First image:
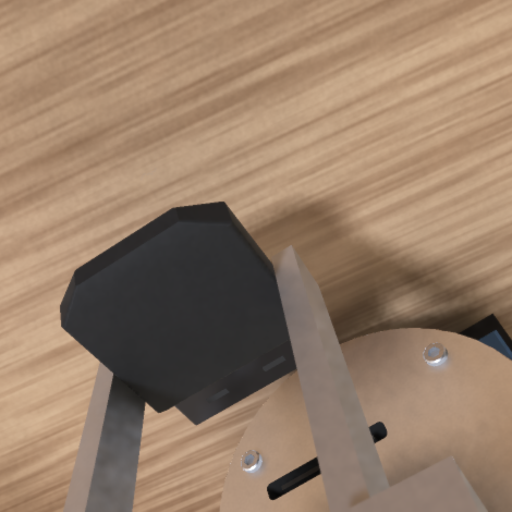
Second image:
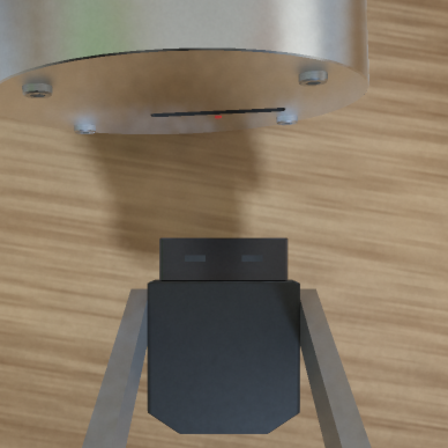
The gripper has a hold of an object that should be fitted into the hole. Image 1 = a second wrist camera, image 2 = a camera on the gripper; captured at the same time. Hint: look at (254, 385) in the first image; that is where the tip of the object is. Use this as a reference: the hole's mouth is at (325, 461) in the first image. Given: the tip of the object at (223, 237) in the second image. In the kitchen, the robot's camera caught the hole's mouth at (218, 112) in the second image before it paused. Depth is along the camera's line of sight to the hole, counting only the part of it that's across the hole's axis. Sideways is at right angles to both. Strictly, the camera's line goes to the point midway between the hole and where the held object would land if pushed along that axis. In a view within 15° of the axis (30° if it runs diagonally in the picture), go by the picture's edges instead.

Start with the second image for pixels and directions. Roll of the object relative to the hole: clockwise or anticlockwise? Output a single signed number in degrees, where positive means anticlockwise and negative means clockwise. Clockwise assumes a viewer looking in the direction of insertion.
0

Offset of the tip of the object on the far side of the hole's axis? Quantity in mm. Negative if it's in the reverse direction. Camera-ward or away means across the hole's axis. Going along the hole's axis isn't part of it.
4.5

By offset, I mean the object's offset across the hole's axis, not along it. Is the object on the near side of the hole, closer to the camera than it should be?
No

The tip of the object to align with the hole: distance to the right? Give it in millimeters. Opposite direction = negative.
0.1

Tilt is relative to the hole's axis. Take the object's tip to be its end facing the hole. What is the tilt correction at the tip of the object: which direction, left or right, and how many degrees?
Left, 3°

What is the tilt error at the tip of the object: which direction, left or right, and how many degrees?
Right, 3°
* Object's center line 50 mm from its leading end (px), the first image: (133, 255)
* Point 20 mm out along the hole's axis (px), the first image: (287, 425)
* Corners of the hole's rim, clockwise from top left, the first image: (265, 485), (381, 419), (389, 435), (270, 502)
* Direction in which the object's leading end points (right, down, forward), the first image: [0.52, 0.61, 0.59]
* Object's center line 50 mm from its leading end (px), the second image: (223, 420)
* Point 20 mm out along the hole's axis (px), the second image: (221, 188)
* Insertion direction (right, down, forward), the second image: [-0.05, -1.00, -0.03]
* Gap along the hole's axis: 33.1 mm
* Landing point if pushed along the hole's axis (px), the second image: (218, 115)
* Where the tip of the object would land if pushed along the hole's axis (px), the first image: (320, 447)

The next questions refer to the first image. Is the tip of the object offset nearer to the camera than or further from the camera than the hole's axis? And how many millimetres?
Further, 4.2 mm

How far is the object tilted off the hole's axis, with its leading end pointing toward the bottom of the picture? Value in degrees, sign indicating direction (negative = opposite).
2

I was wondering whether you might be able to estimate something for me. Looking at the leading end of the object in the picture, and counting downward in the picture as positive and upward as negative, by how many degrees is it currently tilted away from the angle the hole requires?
+2°
